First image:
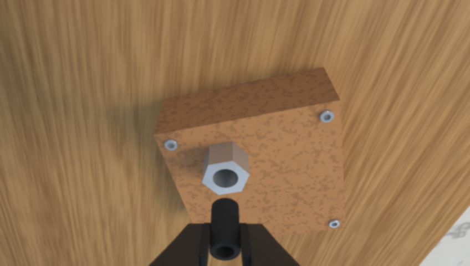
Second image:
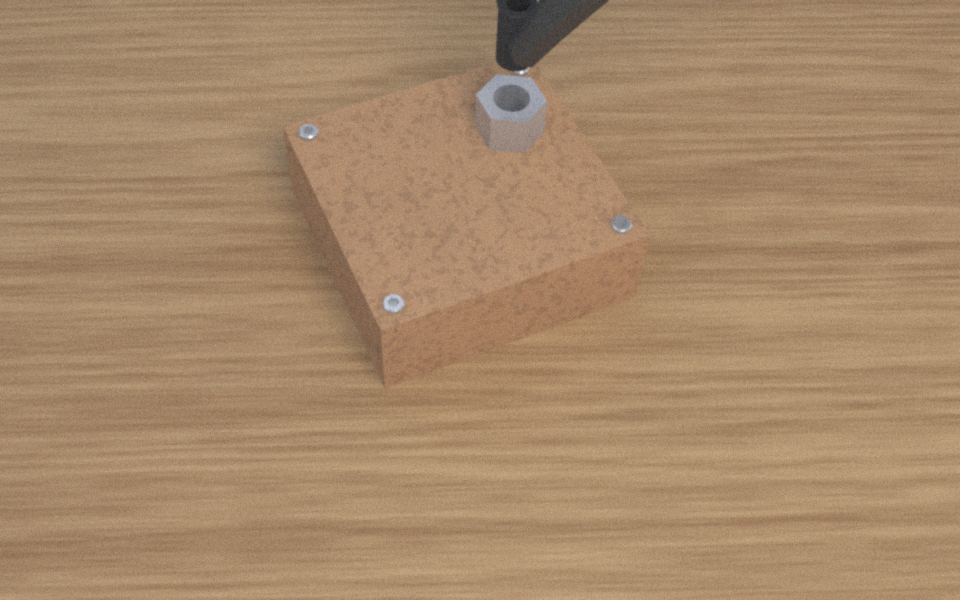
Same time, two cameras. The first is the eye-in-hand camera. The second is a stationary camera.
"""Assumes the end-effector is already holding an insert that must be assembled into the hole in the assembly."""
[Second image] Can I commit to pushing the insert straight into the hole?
Yes. It's lined up and straight, so slide it straight in.

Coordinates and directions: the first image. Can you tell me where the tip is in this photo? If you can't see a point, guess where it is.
(225, 207)

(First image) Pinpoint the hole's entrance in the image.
(225, 178)

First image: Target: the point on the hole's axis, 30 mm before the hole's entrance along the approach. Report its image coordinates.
(225, 244)

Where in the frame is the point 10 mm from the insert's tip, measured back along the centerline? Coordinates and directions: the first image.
(225, 230)

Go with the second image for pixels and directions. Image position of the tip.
(514, 57)

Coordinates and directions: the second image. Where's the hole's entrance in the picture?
(511, 98)

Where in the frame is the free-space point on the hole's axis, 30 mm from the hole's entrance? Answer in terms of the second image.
(517, 11)

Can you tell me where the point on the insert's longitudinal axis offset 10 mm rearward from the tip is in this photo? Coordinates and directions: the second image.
(516, 28)

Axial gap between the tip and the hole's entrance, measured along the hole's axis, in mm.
14.5 mm

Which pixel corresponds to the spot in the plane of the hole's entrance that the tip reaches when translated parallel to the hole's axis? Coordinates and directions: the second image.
(511, 97)

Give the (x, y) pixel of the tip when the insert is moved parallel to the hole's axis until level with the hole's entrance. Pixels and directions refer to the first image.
(225, 178)

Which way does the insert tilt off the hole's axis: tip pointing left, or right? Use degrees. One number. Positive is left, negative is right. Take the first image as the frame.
0
